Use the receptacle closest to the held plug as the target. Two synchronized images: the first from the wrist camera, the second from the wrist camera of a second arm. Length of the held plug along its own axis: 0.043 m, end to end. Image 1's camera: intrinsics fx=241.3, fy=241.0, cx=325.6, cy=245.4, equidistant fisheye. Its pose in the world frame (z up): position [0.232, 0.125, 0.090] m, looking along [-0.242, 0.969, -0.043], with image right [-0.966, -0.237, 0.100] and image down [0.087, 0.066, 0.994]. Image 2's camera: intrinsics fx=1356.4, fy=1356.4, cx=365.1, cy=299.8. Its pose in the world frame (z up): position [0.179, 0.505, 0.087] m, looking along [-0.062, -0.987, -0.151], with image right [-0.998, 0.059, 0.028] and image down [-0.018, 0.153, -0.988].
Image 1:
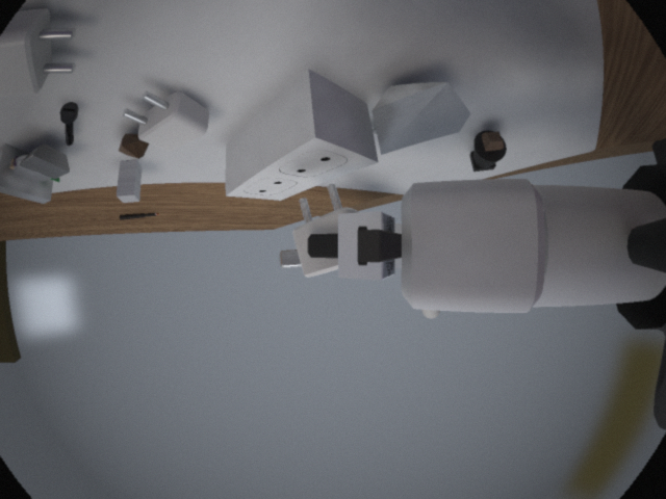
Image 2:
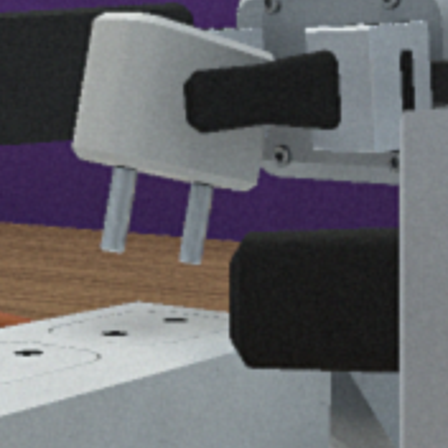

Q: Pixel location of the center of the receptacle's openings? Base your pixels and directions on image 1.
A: [312, 165]
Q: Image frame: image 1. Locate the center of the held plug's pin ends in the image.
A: [316, 192]
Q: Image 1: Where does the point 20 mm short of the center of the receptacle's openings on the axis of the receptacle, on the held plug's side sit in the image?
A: [316, 200]
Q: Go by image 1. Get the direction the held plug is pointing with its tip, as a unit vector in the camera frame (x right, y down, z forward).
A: [-0.27, -0.96, 0.12]
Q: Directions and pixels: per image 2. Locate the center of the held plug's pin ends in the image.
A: [151, 257]
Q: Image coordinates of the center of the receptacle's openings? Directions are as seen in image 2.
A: [146, 326]
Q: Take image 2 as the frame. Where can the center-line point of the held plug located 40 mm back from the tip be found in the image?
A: [187, 48]
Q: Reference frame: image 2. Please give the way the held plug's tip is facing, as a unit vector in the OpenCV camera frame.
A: [-0.17, 0.98, 0.03]
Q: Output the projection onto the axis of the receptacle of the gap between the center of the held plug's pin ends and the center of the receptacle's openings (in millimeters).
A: 14.0 mm
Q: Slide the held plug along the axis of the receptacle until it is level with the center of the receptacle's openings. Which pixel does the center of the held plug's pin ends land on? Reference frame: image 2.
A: [151, 330]
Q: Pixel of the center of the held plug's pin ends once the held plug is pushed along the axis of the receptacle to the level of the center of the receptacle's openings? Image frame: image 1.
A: [313, 168]
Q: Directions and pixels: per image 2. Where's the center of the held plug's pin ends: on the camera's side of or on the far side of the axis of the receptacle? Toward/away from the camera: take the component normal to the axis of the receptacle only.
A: camera's side
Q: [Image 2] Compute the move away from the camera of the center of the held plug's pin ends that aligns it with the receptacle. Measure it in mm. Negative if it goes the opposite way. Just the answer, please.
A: +4.5
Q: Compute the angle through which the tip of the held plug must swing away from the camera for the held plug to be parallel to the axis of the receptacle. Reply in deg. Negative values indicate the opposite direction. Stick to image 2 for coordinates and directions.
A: +5.8
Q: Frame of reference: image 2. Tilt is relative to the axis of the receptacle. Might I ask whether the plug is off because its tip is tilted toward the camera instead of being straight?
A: Yes
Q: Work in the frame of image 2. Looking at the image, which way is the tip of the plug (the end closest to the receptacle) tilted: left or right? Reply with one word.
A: left
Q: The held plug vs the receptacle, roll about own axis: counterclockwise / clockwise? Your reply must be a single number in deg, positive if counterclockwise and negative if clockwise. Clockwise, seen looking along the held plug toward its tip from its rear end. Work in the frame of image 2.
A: -13.7
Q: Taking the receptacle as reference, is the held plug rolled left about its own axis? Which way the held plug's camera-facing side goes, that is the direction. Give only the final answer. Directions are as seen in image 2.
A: yes
